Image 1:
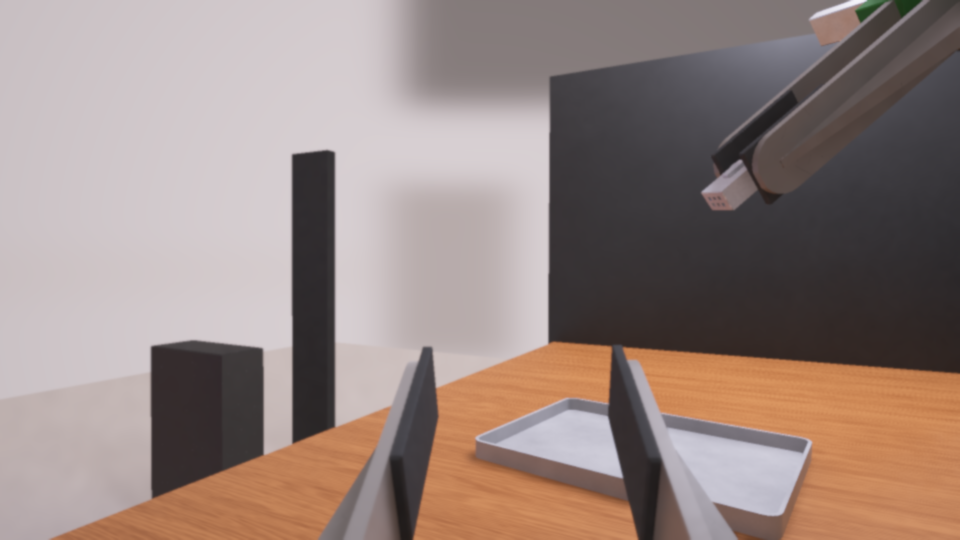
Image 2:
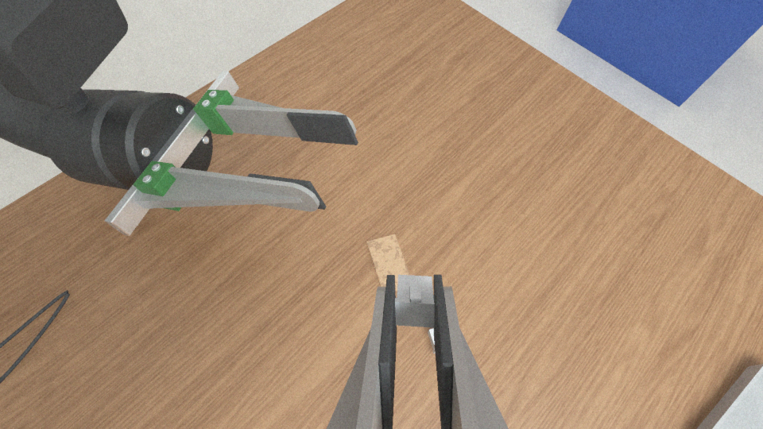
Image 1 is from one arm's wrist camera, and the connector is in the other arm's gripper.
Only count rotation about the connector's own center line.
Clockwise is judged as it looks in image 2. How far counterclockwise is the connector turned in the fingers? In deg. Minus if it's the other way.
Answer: -4
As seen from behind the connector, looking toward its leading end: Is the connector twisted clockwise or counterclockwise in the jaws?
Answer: Clockwise
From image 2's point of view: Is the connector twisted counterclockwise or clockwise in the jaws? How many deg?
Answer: 4° clockwise
